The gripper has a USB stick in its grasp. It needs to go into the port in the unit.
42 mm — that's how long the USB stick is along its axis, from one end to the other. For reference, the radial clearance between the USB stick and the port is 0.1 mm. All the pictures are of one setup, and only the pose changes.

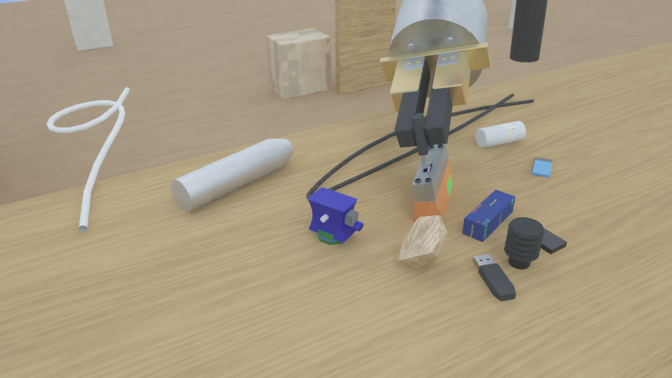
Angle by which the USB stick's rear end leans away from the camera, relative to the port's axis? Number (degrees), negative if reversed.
0
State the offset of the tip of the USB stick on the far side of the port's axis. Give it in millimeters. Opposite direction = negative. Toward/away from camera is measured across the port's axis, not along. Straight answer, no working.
0
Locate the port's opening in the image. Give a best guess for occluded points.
(427, 168)

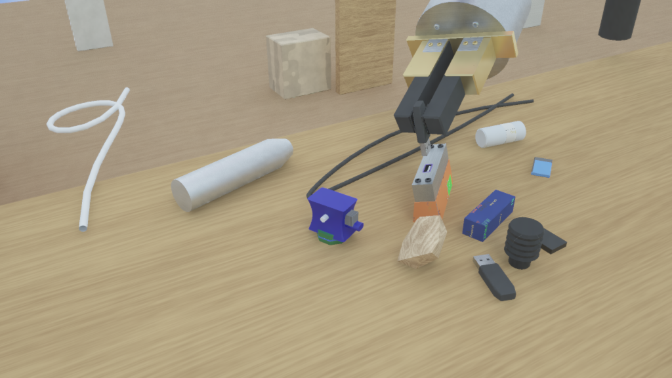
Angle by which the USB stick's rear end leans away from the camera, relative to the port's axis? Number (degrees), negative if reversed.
-3
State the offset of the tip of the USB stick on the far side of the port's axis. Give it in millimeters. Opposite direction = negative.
5
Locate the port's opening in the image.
(427, 168)

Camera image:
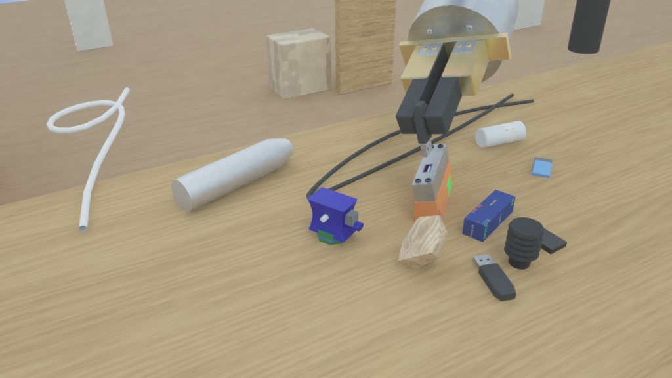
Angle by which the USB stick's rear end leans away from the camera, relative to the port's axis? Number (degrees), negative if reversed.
0
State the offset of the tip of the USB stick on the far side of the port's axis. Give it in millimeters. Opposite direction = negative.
2
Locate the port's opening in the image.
(427, 168)

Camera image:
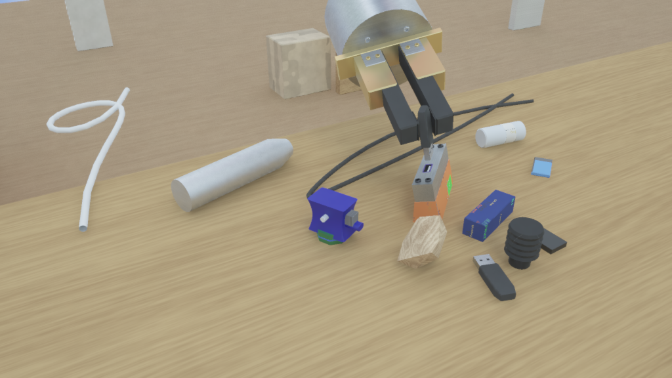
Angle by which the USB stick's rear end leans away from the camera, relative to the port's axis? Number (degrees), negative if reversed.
-7
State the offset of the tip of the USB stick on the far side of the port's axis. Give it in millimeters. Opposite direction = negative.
1
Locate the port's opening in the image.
(427, 168)

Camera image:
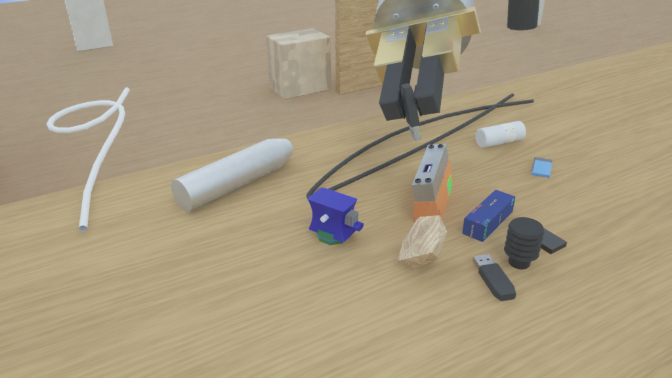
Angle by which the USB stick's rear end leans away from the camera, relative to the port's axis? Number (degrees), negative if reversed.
0
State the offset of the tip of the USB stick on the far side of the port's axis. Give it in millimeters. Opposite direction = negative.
-3
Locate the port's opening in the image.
(427, 168)
